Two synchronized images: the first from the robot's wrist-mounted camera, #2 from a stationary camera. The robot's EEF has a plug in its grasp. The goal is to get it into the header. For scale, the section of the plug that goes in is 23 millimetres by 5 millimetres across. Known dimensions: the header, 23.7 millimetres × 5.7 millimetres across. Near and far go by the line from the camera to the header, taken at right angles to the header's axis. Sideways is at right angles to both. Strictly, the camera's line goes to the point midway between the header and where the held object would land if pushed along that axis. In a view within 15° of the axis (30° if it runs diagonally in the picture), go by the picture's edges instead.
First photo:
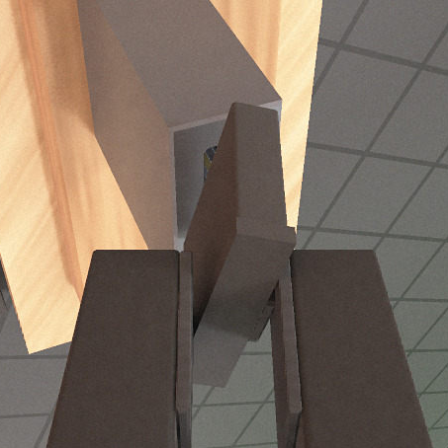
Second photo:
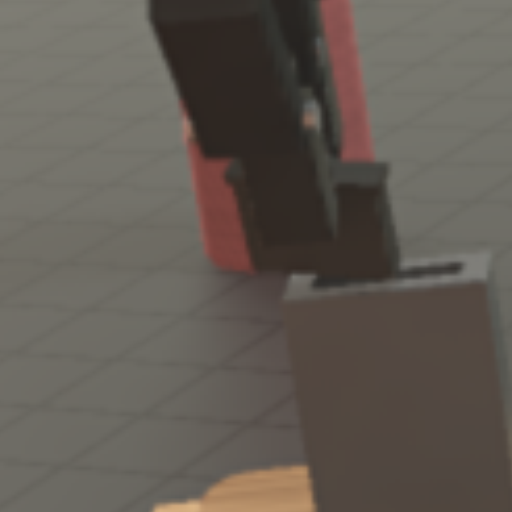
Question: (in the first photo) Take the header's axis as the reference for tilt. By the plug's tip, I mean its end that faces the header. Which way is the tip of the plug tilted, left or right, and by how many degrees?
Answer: Right, 20 degrees
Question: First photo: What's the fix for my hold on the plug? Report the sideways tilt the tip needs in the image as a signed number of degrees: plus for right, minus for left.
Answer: -20°
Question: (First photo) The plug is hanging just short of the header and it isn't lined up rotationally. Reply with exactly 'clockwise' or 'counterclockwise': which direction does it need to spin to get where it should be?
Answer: counterclockwise
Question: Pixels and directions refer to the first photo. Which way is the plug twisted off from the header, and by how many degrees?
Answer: Clockwise, 14°
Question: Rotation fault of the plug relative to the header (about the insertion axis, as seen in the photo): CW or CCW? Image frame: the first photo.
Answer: CW
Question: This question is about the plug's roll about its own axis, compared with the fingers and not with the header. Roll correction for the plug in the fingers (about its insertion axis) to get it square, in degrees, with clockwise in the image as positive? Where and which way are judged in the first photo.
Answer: -14°
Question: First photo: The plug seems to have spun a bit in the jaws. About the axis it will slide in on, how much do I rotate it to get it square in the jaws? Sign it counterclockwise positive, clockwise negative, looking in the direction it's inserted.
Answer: 14°
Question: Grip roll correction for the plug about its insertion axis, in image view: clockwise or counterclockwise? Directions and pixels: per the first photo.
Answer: counterclockwise
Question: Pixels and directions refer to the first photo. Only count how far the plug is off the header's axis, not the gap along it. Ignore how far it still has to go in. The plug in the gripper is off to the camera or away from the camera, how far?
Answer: To the camera, 9 mm.
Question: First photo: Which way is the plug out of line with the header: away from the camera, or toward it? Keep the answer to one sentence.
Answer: It is out of line toward the camera.
